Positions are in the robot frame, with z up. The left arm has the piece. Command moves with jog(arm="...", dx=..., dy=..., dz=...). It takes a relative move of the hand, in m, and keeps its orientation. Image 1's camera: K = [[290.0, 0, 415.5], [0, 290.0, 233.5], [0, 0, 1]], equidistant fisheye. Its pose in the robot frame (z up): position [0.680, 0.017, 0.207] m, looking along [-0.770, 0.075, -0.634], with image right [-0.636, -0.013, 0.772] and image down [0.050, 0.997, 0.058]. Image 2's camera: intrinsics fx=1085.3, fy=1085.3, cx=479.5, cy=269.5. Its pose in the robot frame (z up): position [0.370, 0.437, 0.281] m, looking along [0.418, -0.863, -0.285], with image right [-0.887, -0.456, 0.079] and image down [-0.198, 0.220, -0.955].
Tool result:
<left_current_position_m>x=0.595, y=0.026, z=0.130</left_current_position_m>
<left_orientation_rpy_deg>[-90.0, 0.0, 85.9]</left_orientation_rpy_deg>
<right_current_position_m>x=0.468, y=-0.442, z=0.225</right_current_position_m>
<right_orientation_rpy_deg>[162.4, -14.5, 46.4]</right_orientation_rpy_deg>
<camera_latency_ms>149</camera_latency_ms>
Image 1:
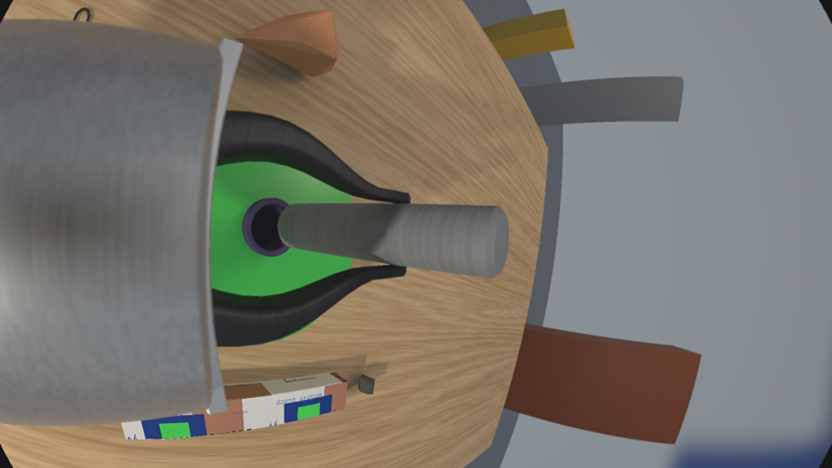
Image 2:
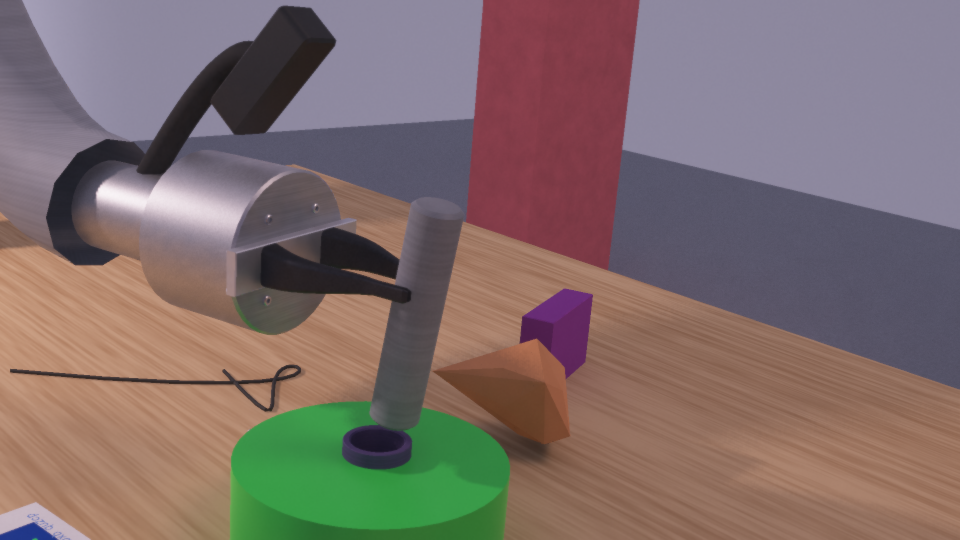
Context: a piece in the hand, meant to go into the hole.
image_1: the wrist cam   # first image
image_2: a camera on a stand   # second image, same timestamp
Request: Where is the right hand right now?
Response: x=0.468, y=-0.442, z=0.225
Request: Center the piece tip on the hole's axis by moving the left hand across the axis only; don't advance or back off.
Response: jog(arm="left", dx=0.008, dy=0.001, dz=0.000)
